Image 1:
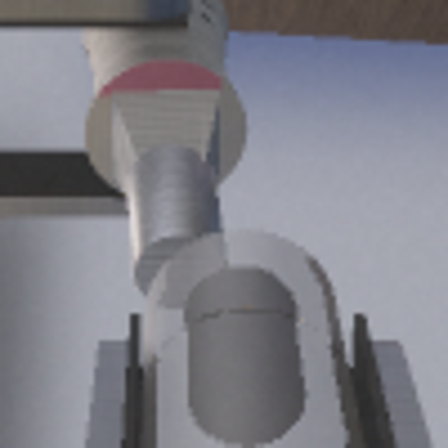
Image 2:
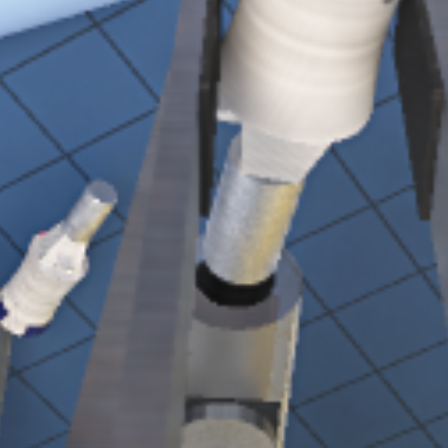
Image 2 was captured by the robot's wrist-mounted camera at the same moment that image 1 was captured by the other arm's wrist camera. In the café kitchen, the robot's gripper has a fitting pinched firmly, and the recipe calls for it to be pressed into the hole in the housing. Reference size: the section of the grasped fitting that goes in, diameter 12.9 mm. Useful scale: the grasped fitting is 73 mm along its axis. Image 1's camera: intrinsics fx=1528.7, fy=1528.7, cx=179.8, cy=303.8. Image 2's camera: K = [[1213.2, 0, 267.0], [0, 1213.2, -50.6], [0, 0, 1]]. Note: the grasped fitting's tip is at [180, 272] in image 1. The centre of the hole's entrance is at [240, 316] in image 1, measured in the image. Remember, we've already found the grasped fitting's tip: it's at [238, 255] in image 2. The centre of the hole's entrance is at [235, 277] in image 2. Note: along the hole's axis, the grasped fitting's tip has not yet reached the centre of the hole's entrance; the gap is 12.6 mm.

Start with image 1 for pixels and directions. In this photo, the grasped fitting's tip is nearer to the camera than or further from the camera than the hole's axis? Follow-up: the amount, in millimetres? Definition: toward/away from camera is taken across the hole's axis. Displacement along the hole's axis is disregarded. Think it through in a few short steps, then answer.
Image 1: tip at [180, 272], hole at [240, 316]
Image 2: tip at [238, 255], hole at [235, 277]
Let g be the gap along the axis, d the offset away from image 1's camera, and s the offset to the right in image 1
s ≈ -7.6 mm
In image 1 it looks 6.5 mm out along the axis: 0.47 g - 0.88 d - 0.04 s = 6.5
In image 2 it looks 3.6 mm out along the axis: 0.71 g + 0.7 s = 3.6
Solving: g = 12.6 mm, d = -0.3 mm
Answer: Nearer, 0.3 mm

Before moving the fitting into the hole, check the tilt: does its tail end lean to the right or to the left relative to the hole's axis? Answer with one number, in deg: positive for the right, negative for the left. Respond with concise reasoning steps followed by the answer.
Tip at [180, 272]
50 mm back along its center line: [162, 95]
If it were straight, that would be at [180, 137]
The difference has a component of 16.4 px to the left
At about 6.18 px/mm, that's 16.4 / 6.18 = 2.7 mm
Its tail end leans asin(2.7 / 50) = 3° that way, so its tip points to the right
Answer: -3

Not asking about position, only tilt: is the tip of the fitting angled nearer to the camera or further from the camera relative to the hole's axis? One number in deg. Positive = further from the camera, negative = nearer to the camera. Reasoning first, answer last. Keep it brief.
Tip at [180, 272]
50 mm back along its center line: [162, 95]
If it were straight, that would be at [180, 137]
The difference has a component of 44.0 px nearer to the camera
At about 5.84 px/mm, that's 44.0 / 5.84 = 7.5 mm
Its tail end leans asin(7.5 / 50) = 9° that way, so its tip points further from the camera
Answer: +9
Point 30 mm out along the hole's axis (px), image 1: [233, 219]
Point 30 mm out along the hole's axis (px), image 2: [246, 144]
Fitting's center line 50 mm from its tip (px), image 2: [311, 21]
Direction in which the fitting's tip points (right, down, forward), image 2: [-0.22, 0.82, 0.53]
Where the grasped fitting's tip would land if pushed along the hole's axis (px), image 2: [234, 309]
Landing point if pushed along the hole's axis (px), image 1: [180, 316]

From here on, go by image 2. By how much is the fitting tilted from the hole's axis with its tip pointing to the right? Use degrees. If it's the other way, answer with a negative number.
-9

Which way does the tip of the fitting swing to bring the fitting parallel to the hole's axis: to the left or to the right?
Right

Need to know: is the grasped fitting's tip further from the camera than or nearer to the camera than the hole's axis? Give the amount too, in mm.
Nearer, 7.6 mm
